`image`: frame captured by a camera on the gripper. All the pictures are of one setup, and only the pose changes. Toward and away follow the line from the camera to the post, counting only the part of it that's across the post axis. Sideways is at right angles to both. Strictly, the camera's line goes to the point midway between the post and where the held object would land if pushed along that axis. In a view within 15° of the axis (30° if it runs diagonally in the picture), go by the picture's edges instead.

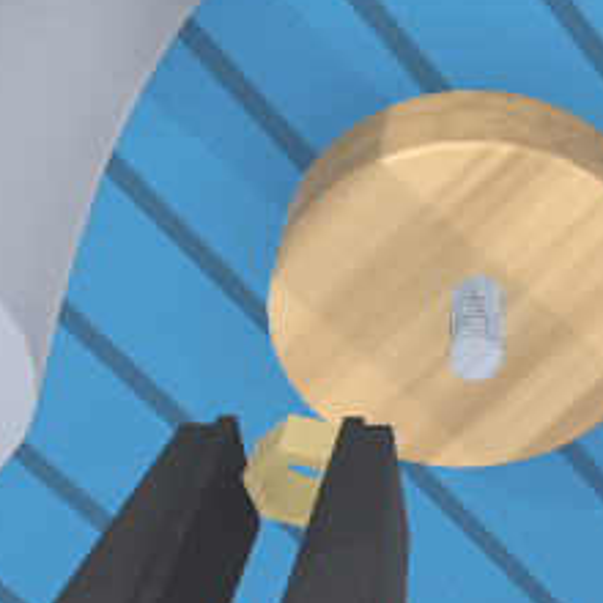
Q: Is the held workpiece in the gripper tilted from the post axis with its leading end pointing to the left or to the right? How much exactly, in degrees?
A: 8.0° right

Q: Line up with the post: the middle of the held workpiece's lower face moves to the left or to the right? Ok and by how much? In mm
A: 15.7 mm right

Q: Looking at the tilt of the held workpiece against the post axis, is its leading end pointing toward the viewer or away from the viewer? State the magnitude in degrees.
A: 6.4° toward
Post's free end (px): [475, 360]
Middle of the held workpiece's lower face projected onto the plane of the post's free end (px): [325, 370]

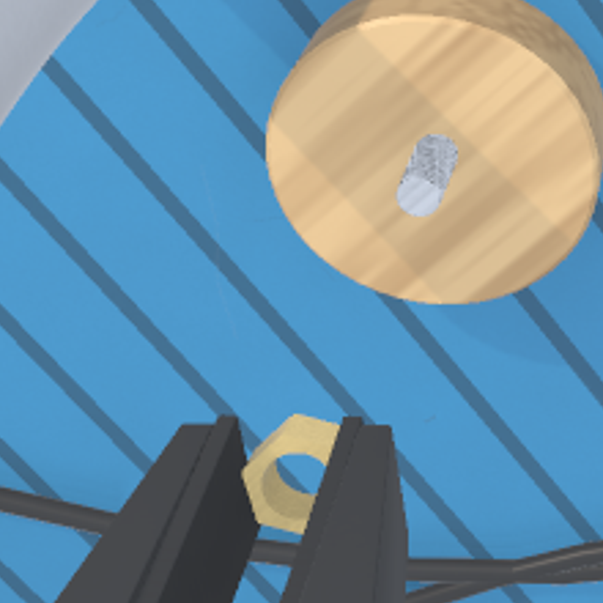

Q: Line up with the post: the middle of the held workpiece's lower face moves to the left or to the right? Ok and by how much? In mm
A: 0.0 mm

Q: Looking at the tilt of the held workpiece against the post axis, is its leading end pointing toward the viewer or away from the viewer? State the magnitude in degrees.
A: 13.9° away
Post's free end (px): [418, 198]
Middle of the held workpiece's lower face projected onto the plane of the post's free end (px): [418, 198]

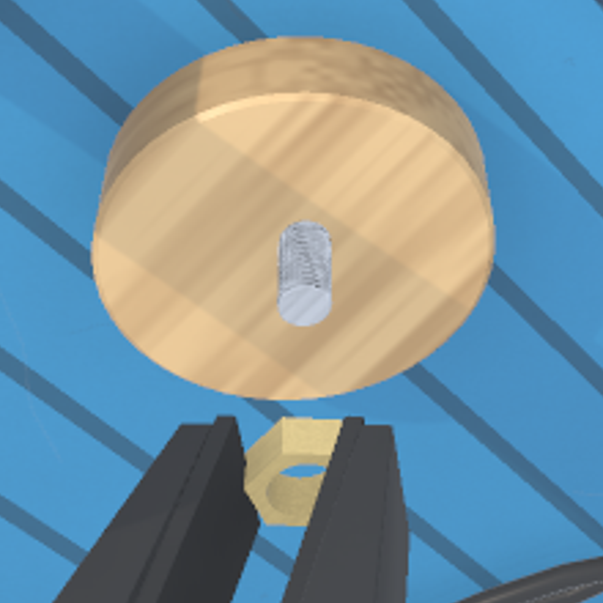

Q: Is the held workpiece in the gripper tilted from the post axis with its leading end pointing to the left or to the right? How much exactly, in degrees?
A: 0.0°

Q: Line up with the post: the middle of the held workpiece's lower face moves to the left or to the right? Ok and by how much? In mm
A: 0.0 mm

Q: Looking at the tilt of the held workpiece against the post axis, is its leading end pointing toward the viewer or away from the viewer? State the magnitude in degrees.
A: 0.2° toward
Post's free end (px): [304, 307]
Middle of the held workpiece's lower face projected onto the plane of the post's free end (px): [304, 309]

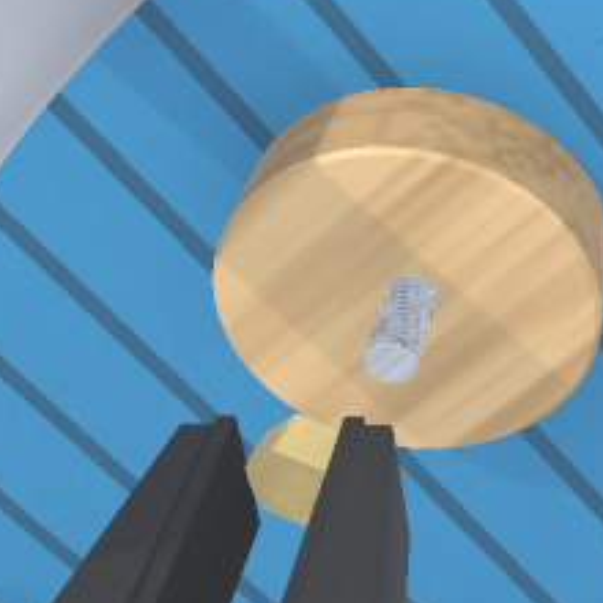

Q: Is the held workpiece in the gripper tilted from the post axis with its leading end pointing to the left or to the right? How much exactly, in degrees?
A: 11.6° right

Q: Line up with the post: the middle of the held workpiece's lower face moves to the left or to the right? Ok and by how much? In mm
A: 4.1 mm right

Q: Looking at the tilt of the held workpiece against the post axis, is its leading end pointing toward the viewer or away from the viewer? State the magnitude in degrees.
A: 7.7° toward
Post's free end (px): [389, 364]
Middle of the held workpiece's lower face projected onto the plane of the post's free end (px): [358, 338]
